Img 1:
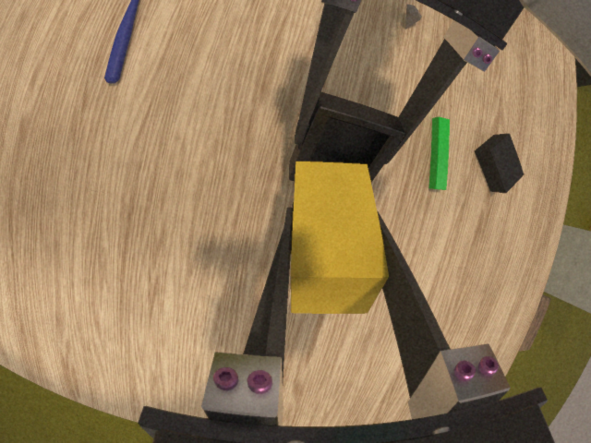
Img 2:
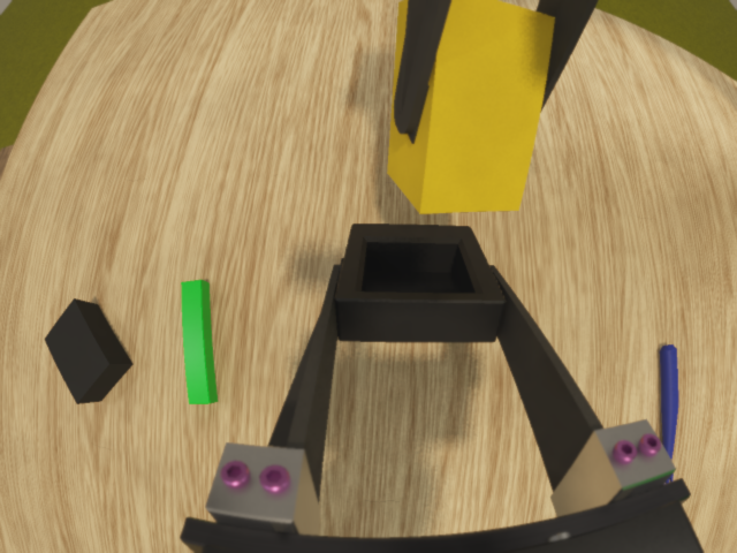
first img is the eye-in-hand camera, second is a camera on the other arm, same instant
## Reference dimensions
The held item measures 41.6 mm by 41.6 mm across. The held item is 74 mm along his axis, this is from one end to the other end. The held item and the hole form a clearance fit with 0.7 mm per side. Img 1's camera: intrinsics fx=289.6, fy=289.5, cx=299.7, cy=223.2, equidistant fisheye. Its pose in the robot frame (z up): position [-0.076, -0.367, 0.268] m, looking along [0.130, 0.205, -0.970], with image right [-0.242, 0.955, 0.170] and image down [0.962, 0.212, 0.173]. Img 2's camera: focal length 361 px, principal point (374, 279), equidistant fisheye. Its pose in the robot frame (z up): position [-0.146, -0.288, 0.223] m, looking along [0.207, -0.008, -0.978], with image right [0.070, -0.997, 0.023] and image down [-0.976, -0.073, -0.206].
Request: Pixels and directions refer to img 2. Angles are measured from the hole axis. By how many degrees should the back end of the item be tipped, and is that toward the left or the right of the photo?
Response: 4°, toward the left.
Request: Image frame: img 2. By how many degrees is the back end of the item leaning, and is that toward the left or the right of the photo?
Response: 4°, toward the right.
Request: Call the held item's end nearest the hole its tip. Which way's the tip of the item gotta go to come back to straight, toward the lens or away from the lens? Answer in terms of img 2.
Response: Toward
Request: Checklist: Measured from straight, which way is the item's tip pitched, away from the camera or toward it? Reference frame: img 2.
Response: The tip is pitched 4° away from the camera.
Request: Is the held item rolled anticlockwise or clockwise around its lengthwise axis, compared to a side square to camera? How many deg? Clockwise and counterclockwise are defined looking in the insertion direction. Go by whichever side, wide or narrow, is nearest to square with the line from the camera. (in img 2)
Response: 28 degrees anticlockwise
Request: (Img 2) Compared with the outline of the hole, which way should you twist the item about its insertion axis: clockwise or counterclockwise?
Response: Twist it clockwise.
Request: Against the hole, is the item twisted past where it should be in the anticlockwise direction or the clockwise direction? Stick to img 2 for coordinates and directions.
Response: anticlockwise
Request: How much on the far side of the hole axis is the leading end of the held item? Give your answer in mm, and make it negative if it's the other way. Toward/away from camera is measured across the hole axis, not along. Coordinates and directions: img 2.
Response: 11.3
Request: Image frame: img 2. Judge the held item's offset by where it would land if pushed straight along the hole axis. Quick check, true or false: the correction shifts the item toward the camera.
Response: True
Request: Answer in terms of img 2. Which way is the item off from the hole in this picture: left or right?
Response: right
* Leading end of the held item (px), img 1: (328, 188)
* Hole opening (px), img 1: (348, 152)
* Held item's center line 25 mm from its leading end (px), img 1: (330, 218)
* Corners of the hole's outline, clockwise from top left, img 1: (330, 120), (390, 138), (362, 179), (308, 166)
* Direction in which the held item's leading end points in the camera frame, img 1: [0.02, -0.77, 0.63]
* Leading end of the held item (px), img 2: (449, 190)
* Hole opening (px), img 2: (416, 261)
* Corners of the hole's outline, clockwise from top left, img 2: (367, 238), (458, 240), (477, 290), (360, 288)
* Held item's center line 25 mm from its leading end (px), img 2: (458, 130)
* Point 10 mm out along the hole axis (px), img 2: (417, 239)
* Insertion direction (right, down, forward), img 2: [0.00, 0.85, 0.53]
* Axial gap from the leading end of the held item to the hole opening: 28.1 mm
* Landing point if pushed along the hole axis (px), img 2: (444, 251)
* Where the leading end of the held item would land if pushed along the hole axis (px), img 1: (325, 157)
